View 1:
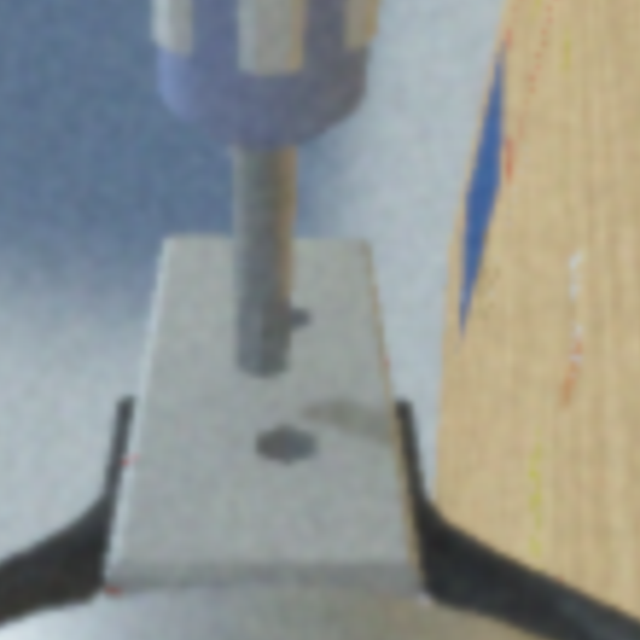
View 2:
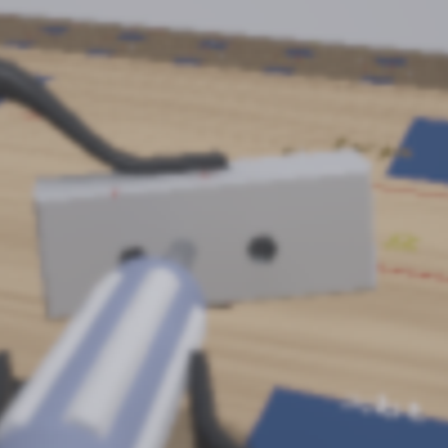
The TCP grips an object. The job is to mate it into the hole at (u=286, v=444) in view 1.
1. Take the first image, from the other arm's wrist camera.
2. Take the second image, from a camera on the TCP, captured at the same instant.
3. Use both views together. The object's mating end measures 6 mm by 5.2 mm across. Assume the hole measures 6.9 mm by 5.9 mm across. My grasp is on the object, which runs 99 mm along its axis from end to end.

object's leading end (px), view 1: (263, 362)
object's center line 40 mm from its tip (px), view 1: (264, 14)
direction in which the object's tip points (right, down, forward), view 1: [-0.01, 0.84, 0.54]
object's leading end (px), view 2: (183, 251)
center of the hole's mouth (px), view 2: (133, 261)
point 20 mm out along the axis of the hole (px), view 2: (137, 294)
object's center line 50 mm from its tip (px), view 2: (132, 348)
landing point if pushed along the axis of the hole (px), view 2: (181, 246)
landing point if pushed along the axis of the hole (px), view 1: (262, 391)
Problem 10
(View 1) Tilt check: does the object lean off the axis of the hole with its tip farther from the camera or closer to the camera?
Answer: farther
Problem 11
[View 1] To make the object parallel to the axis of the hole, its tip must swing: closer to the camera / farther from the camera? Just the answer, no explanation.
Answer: closer
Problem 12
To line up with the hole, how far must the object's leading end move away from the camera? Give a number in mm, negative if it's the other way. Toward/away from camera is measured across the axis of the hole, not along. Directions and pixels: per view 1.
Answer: -9.8
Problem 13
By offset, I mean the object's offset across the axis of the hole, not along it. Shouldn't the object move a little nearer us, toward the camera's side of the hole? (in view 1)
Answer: Yes
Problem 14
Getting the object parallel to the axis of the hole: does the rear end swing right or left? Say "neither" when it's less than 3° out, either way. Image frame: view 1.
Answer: neither
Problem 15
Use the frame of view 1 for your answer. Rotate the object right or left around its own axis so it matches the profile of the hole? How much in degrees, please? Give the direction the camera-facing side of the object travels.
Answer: Unclear from this view: somewhere between 7° left and 28° right. A closer look or another angle would help.
